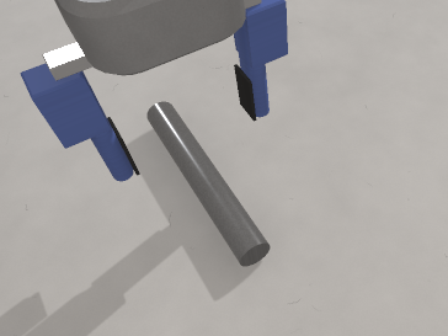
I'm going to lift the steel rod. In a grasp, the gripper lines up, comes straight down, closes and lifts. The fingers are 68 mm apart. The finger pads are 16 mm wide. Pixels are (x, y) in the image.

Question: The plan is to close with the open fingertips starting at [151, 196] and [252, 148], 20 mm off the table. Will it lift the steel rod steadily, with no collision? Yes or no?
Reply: No
